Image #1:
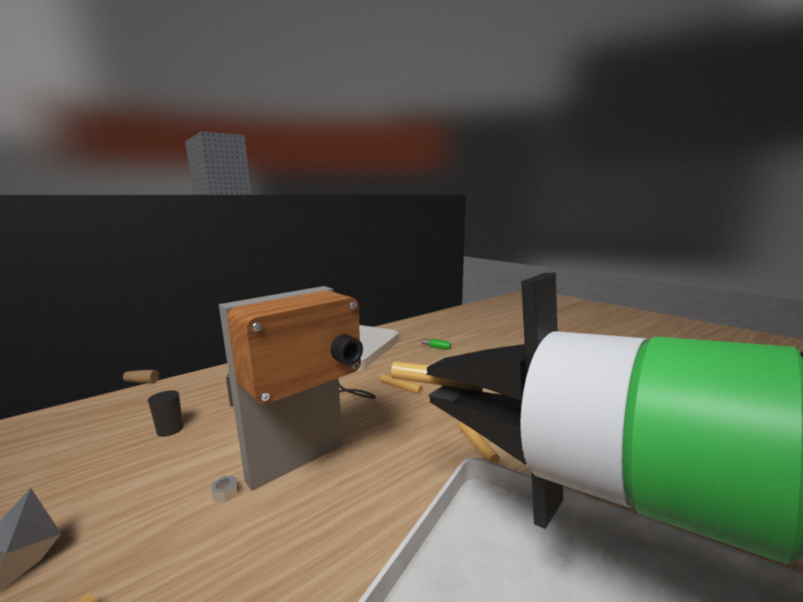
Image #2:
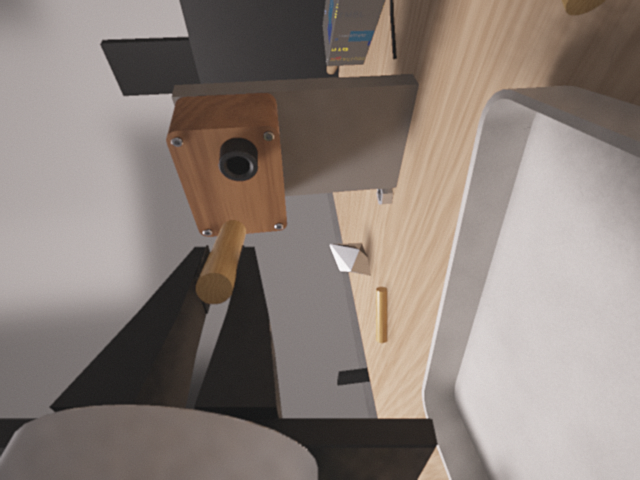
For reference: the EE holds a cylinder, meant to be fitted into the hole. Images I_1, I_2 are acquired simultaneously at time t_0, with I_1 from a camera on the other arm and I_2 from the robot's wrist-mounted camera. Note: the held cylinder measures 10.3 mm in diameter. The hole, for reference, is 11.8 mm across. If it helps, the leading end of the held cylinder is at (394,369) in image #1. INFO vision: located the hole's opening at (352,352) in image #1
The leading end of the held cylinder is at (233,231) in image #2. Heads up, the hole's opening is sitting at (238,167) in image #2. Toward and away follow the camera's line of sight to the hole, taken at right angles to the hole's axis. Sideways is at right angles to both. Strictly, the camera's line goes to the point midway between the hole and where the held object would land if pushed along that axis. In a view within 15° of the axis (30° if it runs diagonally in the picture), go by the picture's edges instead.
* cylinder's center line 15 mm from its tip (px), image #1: (418,373)
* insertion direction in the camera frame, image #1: [-0.66, -0.19, 0.72]
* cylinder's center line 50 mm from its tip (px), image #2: (215,285)
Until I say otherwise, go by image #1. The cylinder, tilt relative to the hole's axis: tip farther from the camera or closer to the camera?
closer
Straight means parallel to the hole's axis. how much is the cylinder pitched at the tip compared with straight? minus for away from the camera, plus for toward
+25.0°
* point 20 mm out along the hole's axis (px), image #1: (370,360)
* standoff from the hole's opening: 43.1 mm
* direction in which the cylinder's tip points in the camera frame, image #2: [-0.12, -0.32, 0.94]
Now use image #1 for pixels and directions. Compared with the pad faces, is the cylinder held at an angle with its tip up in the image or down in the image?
up
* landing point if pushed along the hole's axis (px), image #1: (352,350)
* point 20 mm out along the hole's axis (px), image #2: (237,194)
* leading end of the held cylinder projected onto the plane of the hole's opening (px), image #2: (236,167)
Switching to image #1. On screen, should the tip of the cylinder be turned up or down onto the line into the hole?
up
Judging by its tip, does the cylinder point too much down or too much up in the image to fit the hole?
down
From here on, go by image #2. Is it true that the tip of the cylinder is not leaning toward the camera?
Yes
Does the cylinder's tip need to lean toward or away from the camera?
It needs to lean toward the camera.
